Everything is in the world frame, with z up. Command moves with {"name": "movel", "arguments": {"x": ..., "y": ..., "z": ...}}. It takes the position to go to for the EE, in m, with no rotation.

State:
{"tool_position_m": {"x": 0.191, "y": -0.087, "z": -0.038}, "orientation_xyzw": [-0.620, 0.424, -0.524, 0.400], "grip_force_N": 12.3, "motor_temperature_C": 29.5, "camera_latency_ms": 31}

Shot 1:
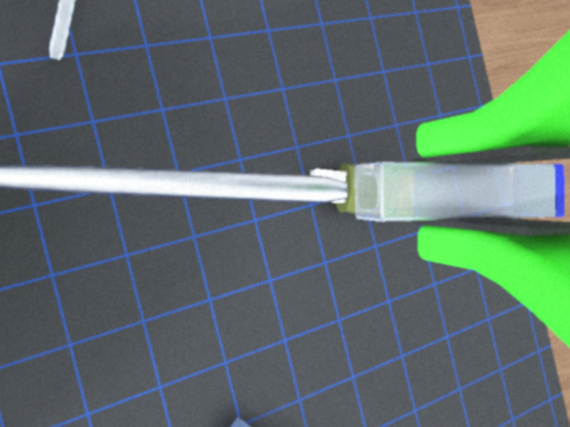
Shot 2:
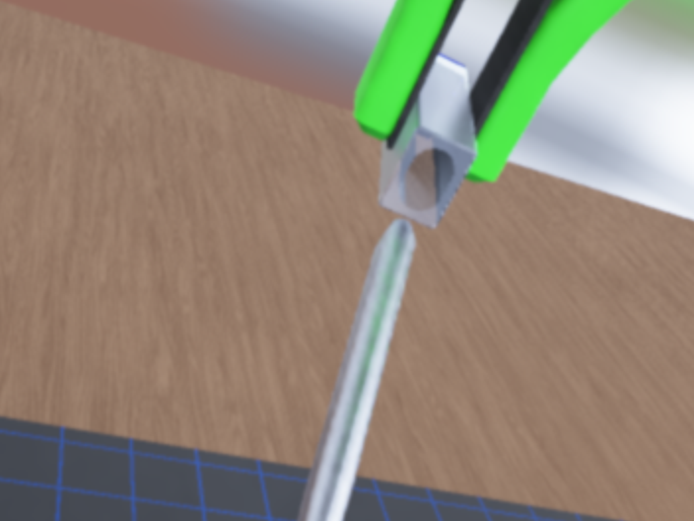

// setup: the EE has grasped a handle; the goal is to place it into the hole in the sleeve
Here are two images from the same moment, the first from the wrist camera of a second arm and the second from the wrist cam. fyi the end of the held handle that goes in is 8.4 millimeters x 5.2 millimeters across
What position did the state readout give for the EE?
{"x": 0.191, "y": -0.087, "z": -0.038}

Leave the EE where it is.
{"name": "movel", "arguments": {"x": 0.191, "y": -0.087, "z": -0.038}}
